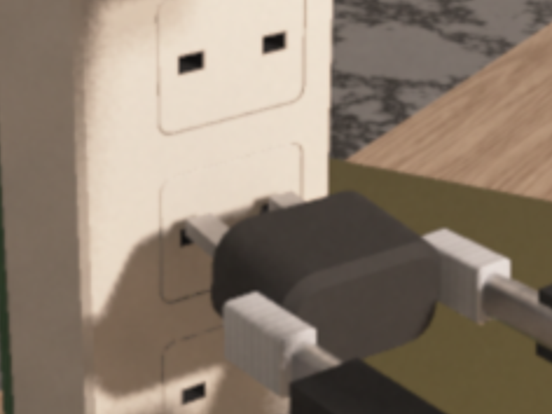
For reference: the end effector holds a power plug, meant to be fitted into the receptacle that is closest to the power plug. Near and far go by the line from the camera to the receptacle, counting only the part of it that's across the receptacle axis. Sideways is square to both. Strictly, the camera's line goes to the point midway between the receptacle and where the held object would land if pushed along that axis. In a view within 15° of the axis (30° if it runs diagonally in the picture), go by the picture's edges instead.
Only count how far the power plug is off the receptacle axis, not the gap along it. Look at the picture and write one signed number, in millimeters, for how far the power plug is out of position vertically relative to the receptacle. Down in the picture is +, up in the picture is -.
-2.8 mm
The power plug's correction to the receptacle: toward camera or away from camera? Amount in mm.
Away from camera, 3.7 mm.
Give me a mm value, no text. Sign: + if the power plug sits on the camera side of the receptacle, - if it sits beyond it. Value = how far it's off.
3.7
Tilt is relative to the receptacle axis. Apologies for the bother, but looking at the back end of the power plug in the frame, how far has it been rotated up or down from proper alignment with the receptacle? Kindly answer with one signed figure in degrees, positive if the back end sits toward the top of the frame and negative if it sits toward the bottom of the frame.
-4°
